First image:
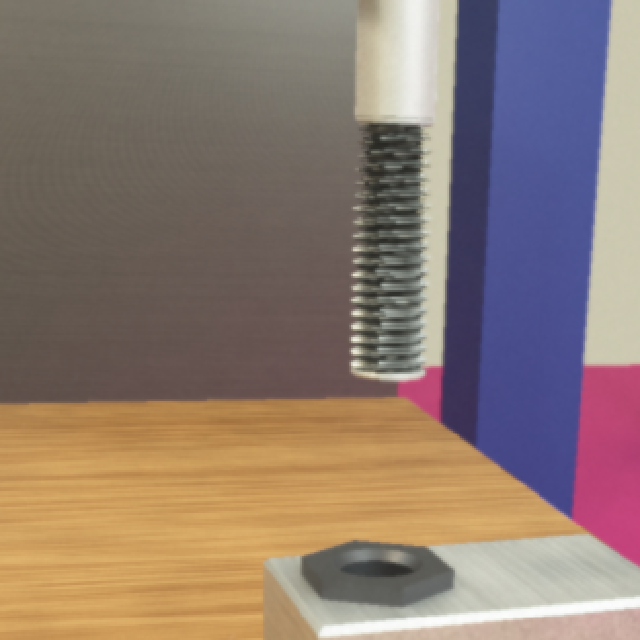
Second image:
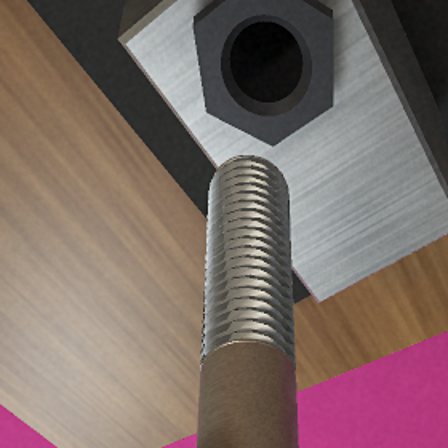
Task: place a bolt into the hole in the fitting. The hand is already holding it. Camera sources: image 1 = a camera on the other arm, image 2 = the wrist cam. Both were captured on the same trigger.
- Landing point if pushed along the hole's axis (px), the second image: (250, 79)
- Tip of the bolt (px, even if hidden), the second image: (249, 192)
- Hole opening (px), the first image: (377, 562)
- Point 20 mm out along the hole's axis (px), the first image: (379, 474)
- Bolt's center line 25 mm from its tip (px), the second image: (249, 276)
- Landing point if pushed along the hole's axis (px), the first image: (383, 569)
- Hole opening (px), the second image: (266, 68)
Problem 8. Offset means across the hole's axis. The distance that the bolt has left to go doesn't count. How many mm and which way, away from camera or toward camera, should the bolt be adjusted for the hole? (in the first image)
4.2 mm away from the camera.
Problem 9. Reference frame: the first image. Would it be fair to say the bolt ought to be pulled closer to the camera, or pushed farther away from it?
pushed
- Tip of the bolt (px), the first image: (388, 374)
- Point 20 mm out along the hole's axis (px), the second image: (267, 117)
